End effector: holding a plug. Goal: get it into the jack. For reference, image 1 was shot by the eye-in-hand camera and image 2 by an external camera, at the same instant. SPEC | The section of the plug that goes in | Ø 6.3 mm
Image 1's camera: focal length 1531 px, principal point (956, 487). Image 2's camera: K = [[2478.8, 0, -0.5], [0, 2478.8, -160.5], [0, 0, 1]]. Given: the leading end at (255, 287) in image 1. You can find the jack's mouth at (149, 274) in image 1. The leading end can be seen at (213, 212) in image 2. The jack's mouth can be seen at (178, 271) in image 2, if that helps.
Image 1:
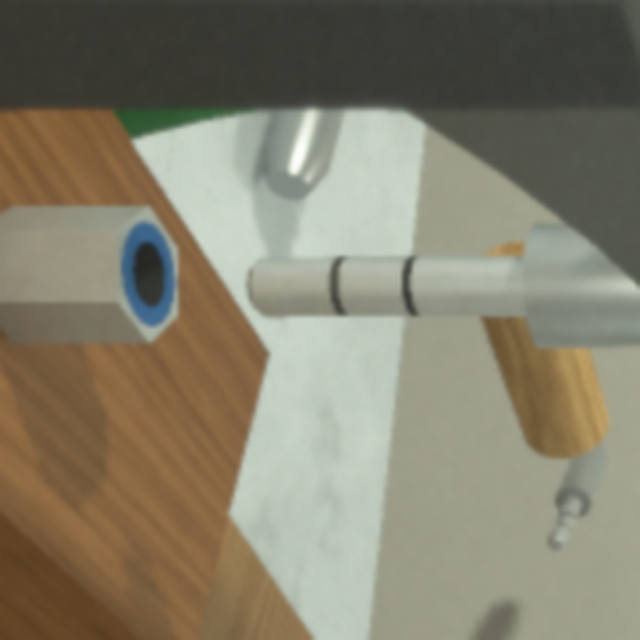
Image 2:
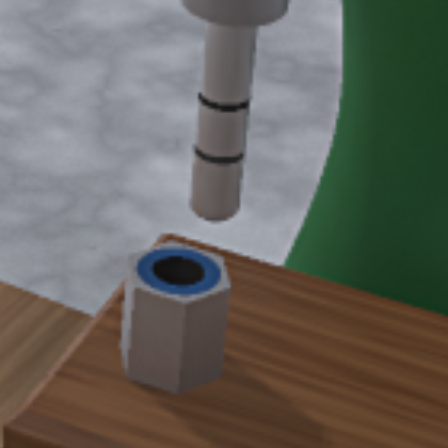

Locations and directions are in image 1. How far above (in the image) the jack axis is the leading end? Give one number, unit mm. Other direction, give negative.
-1.4
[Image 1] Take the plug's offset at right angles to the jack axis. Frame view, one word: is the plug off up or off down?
down
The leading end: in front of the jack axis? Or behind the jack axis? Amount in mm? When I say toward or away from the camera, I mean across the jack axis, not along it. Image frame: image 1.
3.4 mm behind
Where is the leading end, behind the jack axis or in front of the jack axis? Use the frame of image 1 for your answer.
behind
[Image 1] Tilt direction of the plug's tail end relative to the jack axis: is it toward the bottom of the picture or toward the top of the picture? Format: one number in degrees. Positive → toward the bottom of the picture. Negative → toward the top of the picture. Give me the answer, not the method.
0
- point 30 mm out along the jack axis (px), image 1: (439, 272)
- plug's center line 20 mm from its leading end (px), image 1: (444, 286)
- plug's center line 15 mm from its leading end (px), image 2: (223, 109)
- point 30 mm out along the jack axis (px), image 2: (197, 65)
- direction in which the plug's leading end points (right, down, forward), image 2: [-0.05, 0.92, 0.40]
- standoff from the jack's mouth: 9.4 mm
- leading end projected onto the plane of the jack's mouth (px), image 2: (207, 275)
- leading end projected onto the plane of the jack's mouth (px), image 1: (166, 287)
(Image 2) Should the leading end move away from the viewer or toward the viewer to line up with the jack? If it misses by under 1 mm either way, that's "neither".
neither
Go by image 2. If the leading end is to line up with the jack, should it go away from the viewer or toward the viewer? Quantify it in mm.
0.2 mm away
